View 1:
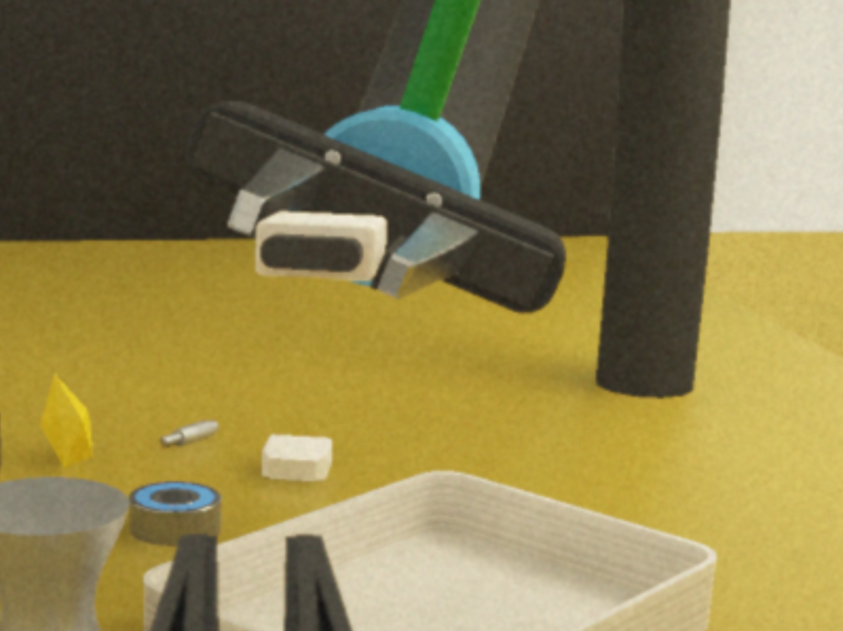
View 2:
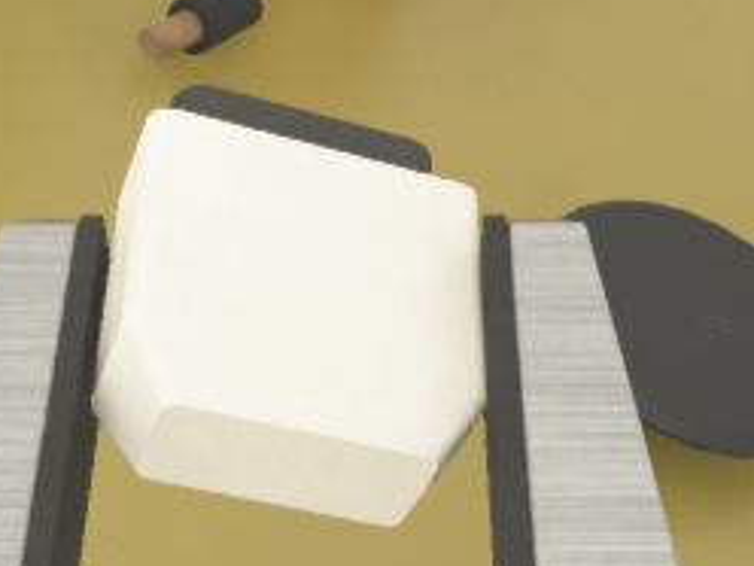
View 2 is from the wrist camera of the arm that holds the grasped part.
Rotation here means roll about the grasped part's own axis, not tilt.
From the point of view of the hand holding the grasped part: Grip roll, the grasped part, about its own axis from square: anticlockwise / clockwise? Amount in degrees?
20° clockwise
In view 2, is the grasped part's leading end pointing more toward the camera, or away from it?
away
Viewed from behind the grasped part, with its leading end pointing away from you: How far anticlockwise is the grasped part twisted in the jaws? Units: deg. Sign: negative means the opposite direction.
-20
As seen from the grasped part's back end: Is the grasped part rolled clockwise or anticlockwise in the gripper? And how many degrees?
20° clockwise
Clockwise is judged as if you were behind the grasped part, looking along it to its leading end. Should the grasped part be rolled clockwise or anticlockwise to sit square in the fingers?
anticlockwise
